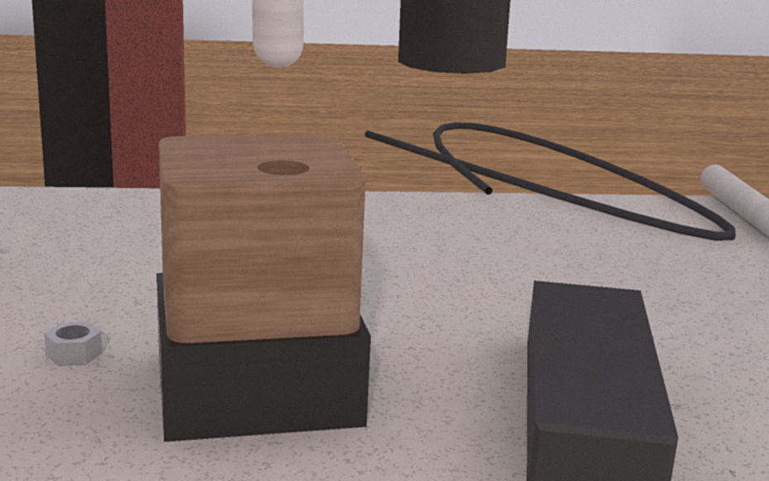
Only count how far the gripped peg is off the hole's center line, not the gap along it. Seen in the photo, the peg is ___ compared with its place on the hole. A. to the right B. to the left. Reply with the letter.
B
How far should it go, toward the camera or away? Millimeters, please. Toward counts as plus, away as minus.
+4 mm
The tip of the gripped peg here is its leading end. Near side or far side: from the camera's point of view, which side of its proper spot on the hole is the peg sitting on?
Far side
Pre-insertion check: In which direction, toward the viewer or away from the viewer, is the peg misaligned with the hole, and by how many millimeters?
Away from the viewer, 4 mm
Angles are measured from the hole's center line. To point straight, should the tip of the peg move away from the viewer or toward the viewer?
toward
